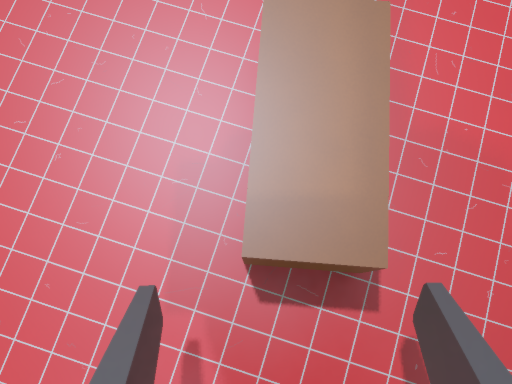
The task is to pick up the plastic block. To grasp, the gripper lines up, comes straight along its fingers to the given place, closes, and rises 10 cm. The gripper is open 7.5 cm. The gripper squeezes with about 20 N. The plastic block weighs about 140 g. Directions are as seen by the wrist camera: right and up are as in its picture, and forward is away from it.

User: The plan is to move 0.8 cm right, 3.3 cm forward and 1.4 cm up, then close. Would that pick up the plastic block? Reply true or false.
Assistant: true
